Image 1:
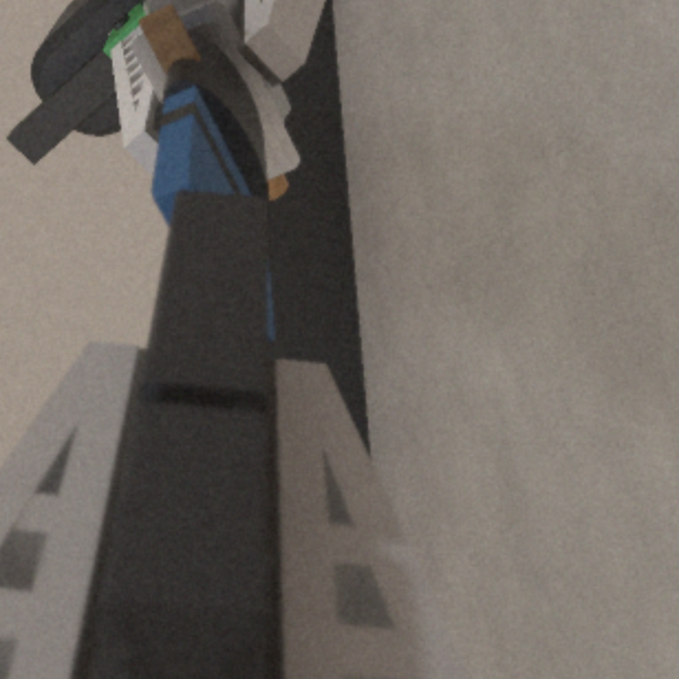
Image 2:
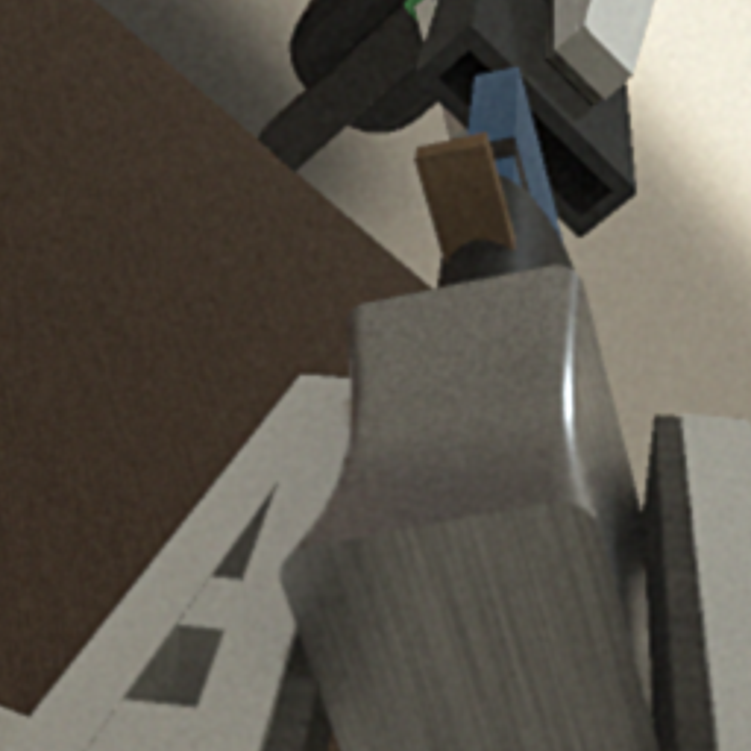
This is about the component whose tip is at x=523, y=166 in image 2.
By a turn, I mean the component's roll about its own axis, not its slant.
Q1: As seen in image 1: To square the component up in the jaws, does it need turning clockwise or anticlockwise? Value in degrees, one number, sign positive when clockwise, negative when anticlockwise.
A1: -18
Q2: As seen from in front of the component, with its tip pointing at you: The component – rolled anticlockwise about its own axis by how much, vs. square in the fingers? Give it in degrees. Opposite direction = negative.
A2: -18
